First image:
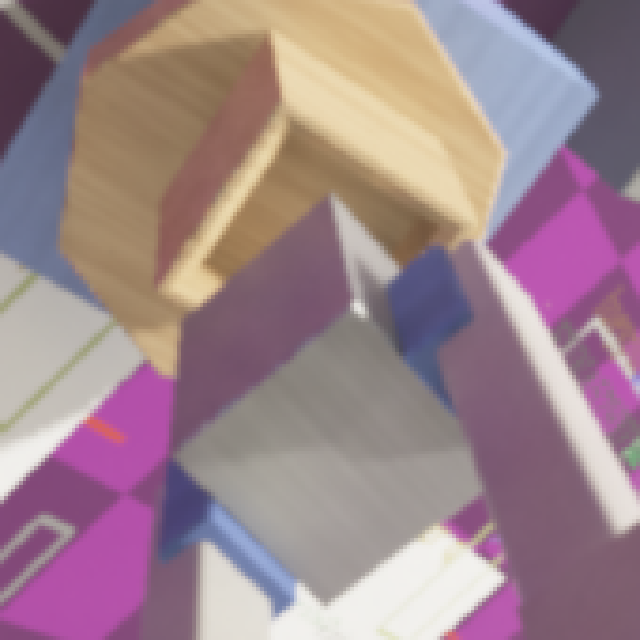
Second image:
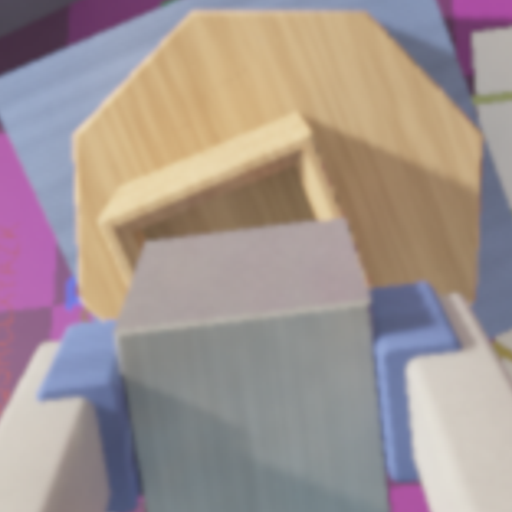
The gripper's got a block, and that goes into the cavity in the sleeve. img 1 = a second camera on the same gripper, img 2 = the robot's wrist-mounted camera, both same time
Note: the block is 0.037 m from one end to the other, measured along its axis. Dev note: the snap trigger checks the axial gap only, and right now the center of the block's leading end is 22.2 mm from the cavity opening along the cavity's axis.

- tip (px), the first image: (318, 327)
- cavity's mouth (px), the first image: (315, 258)
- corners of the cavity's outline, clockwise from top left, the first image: (291, 135), (443, 231), (338, 371), (189, 284)
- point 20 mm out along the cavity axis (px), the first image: (327, 319)
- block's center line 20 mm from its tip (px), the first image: (329, 394)
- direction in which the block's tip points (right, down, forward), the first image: [0.00, -0.41, 0.91]
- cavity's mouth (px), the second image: (247, 281)
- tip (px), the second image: (257, 323)
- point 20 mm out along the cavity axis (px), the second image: (249, 313)
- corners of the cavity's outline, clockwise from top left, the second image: (130, 234), (296, 165), (362, 326), (201, 391)
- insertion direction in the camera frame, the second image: [-0.02, -0.26, 0.96]
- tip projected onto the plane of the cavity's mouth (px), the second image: (254, 286)
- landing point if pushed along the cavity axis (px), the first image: (306, 257)
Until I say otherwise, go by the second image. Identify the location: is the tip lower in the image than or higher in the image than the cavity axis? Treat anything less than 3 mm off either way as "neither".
neither
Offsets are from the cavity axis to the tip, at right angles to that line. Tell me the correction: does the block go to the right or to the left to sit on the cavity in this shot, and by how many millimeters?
To the left, 1.0 millimeters
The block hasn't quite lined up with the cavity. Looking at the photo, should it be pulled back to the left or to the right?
It should be pulled back to the left.
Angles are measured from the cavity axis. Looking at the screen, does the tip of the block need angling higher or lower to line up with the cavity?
Lower
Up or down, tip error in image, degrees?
Up 3°
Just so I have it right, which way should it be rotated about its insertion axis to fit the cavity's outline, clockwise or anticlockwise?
Anticlockwise
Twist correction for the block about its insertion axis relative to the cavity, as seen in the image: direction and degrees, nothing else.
counterclockwise 15°
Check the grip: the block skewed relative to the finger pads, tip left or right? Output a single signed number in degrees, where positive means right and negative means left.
0
